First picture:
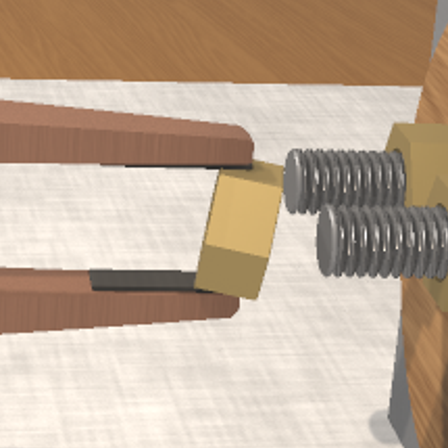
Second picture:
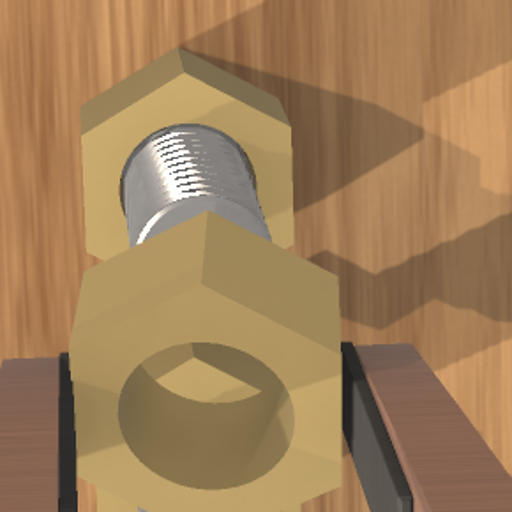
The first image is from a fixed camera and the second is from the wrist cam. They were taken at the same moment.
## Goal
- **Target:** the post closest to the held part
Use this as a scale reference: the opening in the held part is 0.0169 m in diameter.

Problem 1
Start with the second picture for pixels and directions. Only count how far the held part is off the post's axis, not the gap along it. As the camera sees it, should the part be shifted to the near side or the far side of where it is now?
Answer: the near side

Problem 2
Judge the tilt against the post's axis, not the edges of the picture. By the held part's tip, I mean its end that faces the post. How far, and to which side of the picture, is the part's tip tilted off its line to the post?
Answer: 9° to the right

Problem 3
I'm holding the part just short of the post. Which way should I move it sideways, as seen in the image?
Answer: Right.

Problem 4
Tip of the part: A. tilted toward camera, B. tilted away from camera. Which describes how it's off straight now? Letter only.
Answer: A

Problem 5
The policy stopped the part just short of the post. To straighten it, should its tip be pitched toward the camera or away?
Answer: Its tip should be pitched away from the camera.
